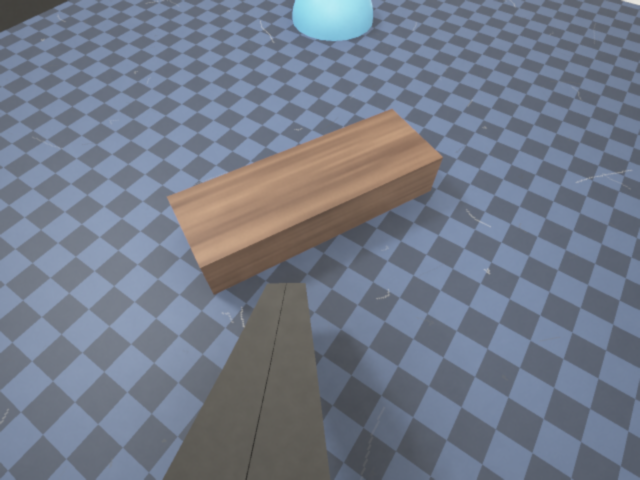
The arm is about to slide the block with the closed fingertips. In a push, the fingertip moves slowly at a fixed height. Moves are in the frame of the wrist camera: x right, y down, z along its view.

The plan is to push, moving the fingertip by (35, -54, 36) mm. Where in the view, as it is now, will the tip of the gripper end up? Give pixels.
(369, 169)

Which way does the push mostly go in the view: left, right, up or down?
up

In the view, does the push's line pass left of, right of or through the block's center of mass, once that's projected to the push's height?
Right of it

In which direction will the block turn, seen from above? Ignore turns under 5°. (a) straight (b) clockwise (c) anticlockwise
c

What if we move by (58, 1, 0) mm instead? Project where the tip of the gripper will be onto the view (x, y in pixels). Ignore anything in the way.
(444, 299)

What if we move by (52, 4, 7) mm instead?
(422, 305)

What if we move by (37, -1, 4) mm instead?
(386, 295)

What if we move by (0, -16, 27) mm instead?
(292, 253)

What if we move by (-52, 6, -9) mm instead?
(135, 319)
